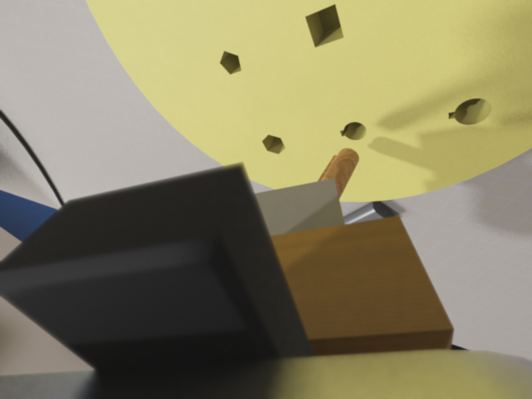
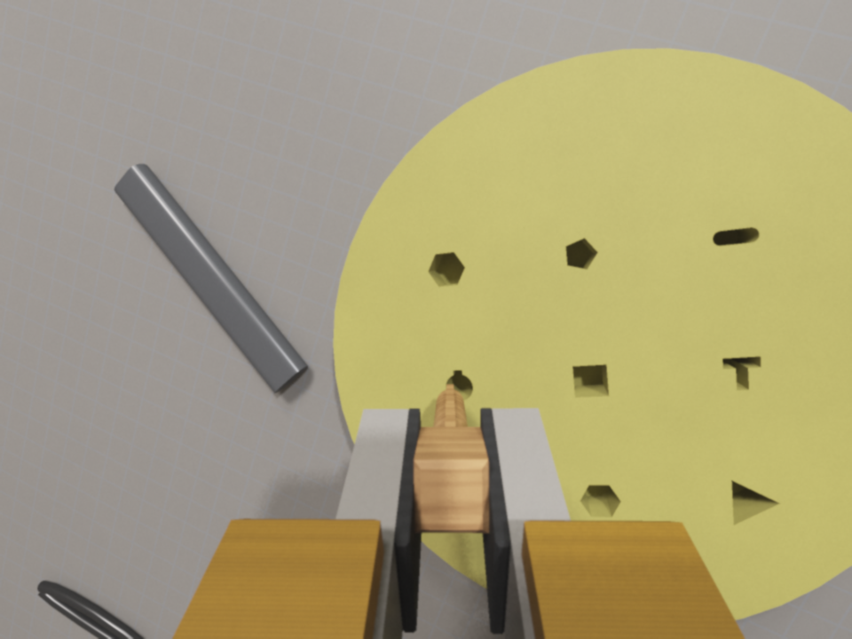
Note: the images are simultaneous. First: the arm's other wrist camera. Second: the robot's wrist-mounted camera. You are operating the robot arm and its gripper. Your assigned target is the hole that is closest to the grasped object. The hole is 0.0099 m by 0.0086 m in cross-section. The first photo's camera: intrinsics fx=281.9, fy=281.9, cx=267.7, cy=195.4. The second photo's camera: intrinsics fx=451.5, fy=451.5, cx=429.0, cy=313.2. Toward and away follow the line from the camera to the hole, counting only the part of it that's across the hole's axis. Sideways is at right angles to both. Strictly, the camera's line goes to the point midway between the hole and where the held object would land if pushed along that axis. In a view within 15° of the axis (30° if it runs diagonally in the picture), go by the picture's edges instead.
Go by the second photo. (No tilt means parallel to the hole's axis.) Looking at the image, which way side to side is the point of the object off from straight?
Left
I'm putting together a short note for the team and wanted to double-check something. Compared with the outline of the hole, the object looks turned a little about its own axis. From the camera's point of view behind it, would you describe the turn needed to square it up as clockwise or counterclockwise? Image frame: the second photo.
Counterclockwise
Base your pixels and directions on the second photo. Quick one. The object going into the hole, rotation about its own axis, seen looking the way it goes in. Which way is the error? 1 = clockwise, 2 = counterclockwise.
1
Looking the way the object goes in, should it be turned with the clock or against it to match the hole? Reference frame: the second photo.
Against it
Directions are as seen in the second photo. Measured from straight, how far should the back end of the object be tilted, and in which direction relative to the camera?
10°, away from the camera
